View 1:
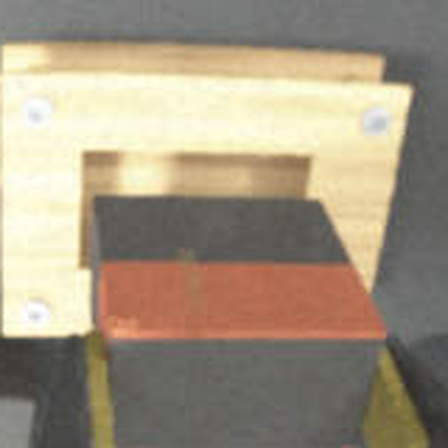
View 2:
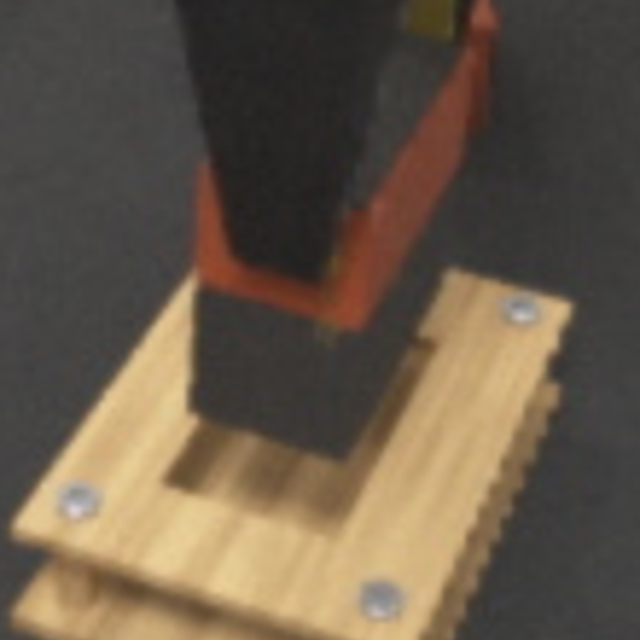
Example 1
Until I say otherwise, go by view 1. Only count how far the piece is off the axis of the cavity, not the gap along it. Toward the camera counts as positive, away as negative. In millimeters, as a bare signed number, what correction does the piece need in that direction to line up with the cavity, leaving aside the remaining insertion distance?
1
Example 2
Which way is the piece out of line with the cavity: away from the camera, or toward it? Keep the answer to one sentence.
It is out of line away from the camera.
